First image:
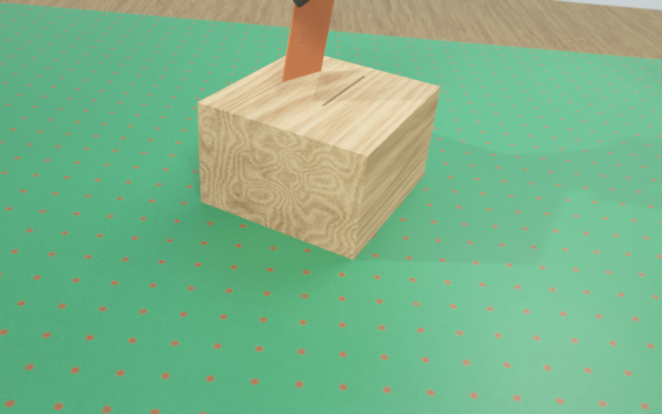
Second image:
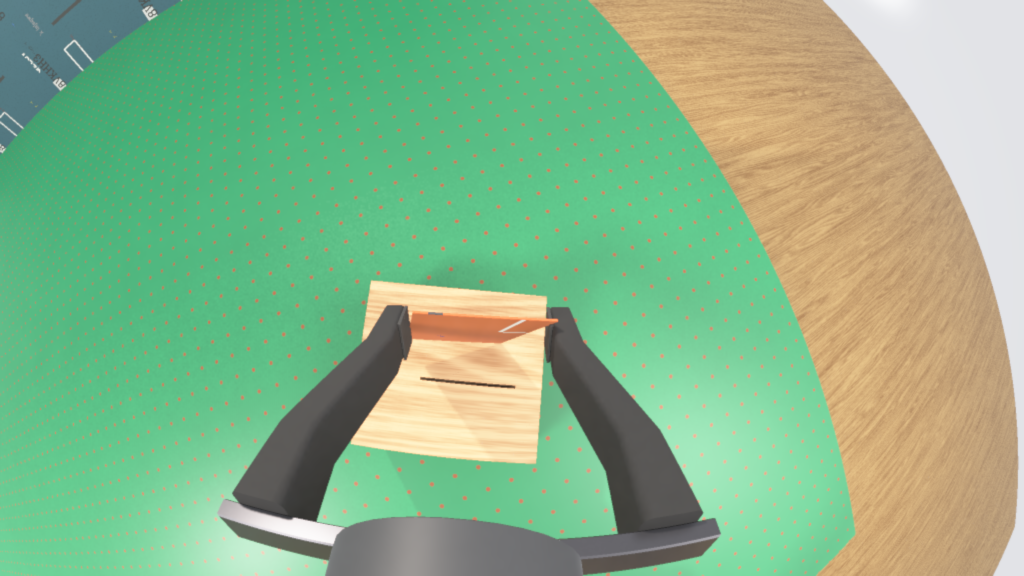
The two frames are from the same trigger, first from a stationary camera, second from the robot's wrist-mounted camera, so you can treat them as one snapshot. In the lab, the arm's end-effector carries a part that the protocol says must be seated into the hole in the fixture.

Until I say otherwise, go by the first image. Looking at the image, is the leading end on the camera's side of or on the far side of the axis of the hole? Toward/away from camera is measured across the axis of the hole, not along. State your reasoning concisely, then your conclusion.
Leading end at x=302, y=76, hole at x=344, y=90
Gap along the axis ≈ 5.5 mm
Pushed straight in, it lands at x=302, y=85
Its miss has a component of 1.3 px away from the camera
Scale that way ≈ 0.67 px/mm
Offset = 1.3 / 0.67 = 1.9 mm
Answer: Far side
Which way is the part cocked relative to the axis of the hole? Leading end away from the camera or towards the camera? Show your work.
If it were straight, the part would be seen about 68° from end-on
It's seen about 78° from end-on
Its rear end leans 78 - 68 = 10° away from the camera, so its leading end points towards the camera
Answer: Towards
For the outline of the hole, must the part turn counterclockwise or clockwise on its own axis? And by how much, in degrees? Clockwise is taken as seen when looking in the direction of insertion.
Clockwise, 4°
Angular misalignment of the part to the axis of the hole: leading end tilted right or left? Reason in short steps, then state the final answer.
Leading end at x=302, y=76
30 mm back along its center line: x=311, y=23
If it were straight, that would be at x=305, y=24
The difference has a component of 5.5 px right
At about 1.81 px/mm, that's 5.5 / 1.81 = 3.0 mm
Its rear end leans asin(3.0 / 30) = 6° that way, so its leading end points left
Answer: Left
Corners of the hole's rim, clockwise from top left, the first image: x=321, y=105, x=362, y=76, x=365, y=76, x=324, y=106
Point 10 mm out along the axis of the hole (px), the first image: x=346, y=73
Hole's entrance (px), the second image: x=467, y=383
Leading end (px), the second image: x=454, y=340
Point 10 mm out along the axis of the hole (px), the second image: x=466, y=382
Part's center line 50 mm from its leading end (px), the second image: x=470, y=329
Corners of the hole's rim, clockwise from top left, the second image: x=420, y=376, x=514, y=385, x=514, y=388, x=420, y=380
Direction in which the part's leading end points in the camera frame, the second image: [-0.26, 0.24, 0.94]
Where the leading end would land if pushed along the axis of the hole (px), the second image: x=455, y=341
